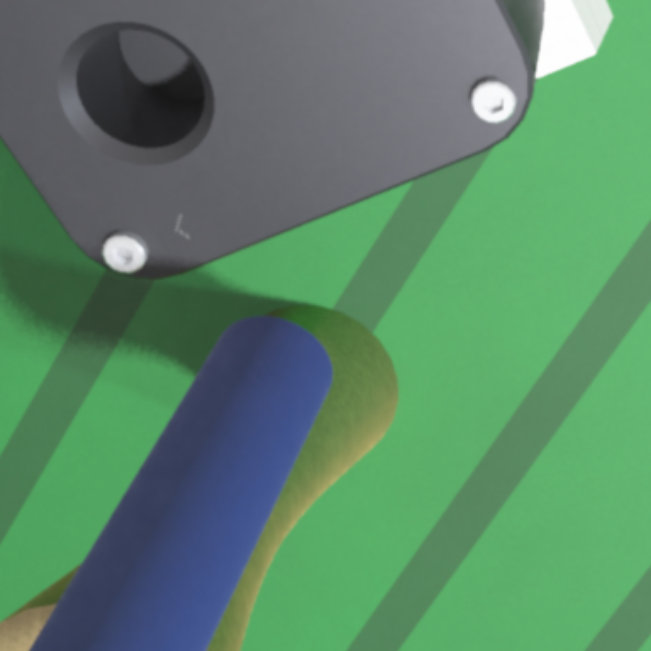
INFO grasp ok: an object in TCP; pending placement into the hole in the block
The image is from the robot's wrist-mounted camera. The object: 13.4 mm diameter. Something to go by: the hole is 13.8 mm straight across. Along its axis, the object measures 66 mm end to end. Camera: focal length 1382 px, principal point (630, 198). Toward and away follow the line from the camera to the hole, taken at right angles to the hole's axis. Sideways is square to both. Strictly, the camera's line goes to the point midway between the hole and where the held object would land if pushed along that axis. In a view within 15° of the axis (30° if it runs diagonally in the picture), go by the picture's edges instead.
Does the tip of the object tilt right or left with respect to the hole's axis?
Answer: Right
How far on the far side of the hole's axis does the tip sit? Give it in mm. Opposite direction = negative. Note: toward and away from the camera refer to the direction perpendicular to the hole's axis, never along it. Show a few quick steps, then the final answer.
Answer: Tip at (274, 364), hole at (136, 95)
Gap along the axis ≈ 7.7 mm
Pushed straight in, it lands at (289, 328)
Its miss has a component of 133.2 px to the far side
Scale that way ≈ 7.68 px/mm
Offset = 133.2 / 7.68 = 17.3 mm
So: +17.3
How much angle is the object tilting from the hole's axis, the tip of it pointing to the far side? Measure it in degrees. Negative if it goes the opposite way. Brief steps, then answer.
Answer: If it were straight, the object would be seen about 36° from end-on
It's seen about 43° from end-on
Its tail end leans 43 - 36 = 7° to the far side, so its tip points to the near side
So: -7
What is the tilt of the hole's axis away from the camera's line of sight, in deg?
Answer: 29 degrees
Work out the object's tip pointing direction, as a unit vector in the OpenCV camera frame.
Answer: [0.11, -0.51, 0.85]
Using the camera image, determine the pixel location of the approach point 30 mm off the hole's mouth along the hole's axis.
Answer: (27, 224)
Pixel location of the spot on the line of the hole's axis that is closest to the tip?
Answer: (112, 123)
